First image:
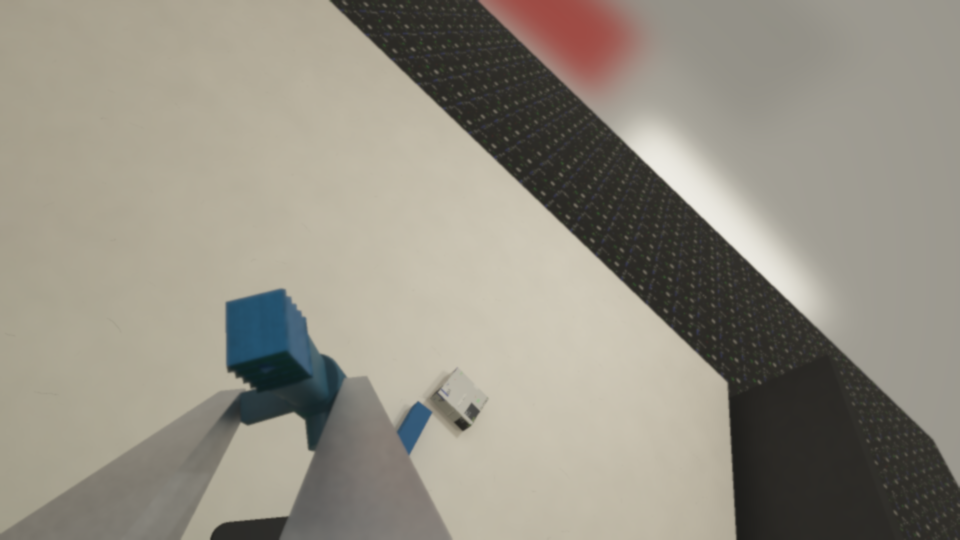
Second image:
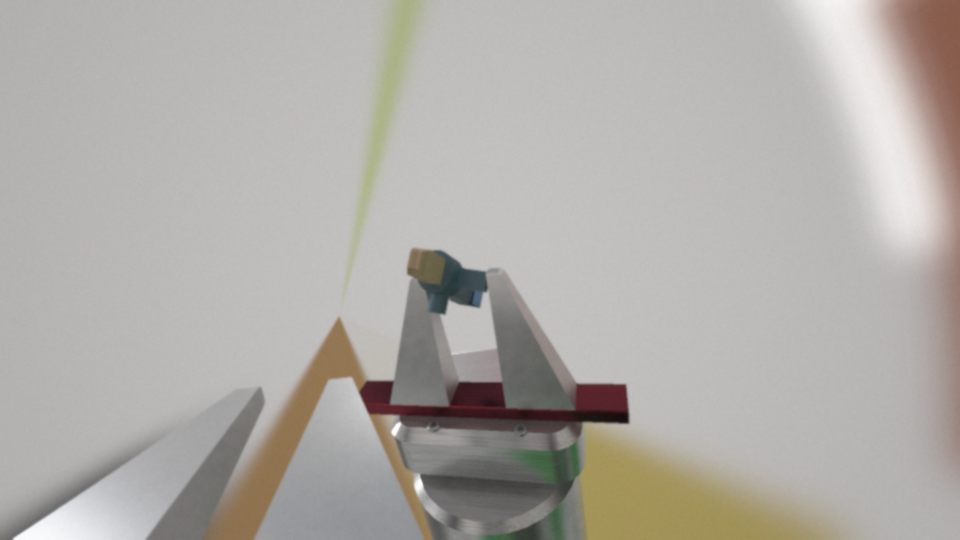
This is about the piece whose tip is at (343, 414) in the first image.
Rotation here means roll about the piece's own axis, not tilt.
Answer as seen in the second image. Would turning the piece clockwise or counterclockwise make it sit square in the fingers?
Counterclockwise

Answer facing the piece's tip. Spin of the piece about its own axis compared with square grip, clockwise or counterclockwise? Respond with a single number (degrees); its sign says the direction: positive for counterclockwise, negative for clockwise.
-11

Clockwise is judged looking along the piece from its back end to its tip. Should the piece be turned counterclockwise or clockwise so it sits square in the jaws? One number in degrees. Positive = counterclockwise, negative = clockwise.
-11
